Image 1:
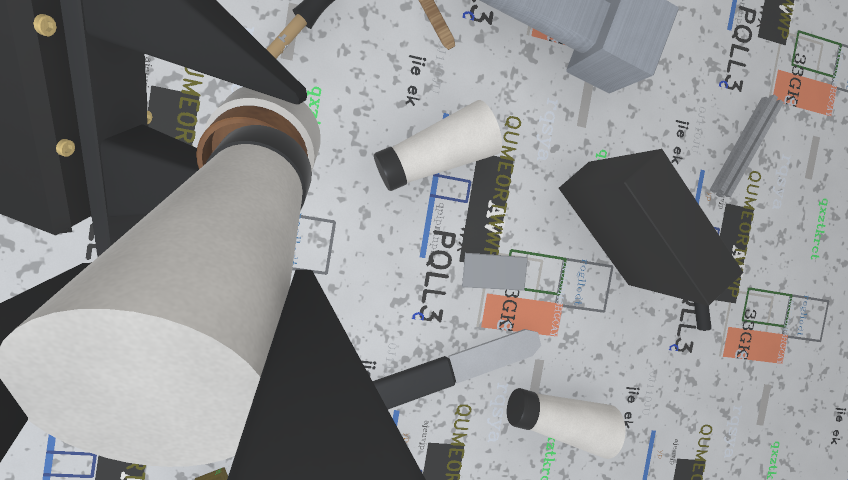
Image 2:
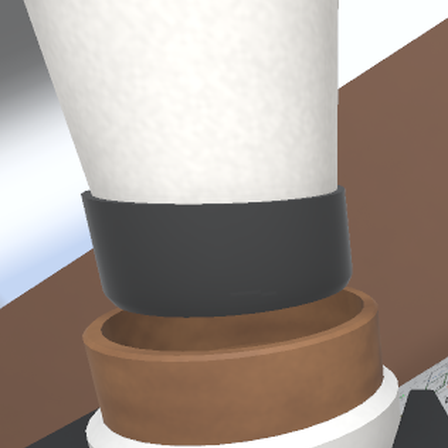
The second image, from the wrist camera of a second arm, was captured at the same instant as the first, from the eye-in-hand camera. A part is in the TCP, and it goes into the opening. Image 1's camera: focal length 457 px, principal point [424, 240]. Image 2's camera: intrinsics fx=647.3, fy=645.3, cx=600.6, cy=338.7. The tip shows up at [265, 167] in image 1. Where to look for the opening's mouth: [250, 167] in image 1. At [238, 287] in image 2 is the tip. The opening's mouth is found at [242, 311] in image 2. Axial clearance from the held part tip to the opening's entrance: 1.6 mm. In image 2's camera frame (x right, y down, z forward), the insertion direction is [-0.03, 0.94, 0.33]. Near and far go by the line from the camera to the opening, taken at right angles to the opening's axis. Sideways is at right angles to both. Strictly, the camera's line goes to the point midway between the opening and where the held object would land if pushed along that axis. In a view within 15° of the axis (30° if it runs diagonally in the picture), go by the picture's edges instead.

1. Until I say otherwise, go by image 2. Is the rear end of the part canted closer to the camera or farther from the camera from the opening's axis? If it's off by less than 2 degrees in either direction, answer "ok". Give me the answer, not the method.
ok
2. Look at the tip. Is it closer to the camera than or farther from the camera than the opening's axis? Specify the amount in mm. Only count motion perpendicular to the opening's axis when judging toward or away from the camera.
farther, 4.6 mm
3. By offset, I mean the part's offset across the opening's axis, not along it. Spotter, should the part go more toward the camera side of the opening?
Yes
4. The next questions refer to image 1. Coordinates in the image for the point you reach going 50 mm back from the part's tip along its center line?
[195, 299]
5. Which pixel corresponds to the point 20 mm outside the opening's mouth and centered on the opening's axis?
[226, 206]
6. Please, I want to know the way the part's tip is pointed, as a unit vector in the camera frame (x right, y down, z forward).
[-0.04, -0.58, 0.81]
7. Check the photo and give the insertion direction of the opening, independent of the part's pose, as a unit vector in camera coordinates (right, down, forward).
[-0.04, -0.58, 0.81]
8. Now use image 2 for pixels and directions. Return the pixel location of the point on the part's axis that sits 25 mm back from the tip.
[200, 40]
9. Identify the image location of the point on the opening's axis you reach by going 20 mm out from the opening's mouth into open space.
[211, 112]
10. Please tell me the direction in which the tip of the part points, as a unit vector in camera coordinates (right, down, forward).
[-0.03, 0.94, 0.33]
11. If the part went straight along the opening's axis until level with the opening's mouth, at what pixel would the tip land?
[241, 300]
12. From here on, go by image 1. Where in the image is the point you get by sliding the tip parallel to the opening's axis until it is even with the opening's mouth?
[267, 164]
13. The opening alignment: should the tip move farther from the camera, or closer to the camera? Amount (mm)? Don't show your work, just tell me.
farther, 3.2 mm
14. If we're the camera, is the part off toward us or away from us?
toward us
